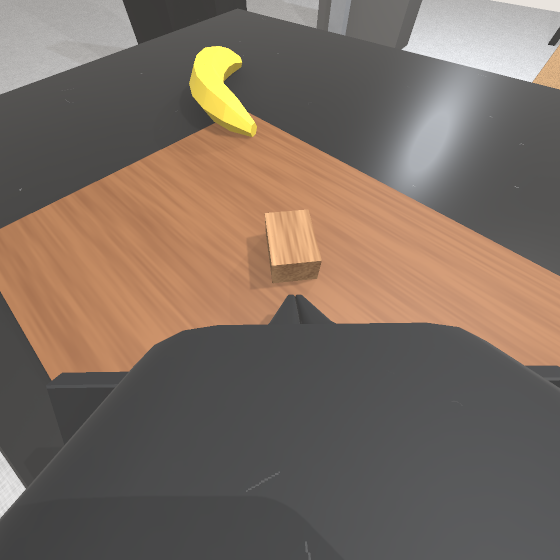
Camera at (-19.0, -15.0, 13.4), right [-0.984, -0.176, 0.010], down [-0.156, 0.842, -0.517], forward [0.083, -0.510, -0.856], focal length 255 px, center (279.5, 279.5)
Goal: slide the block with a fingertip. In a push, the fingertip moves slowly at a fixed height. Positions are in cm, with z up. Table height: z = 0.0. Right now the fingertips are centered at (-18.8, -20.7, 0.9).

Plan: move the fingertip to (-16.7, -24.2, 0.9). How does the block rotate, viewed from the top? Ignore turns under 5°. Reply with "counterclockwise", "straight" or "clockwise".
clockwise

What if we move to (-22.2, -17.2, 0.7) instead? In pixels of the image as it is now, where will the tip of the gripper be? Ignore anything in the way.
(354, 393)

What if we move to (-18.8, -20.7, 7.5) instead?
(306, 223)

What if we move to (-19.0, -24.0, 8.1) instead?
(323, 145)
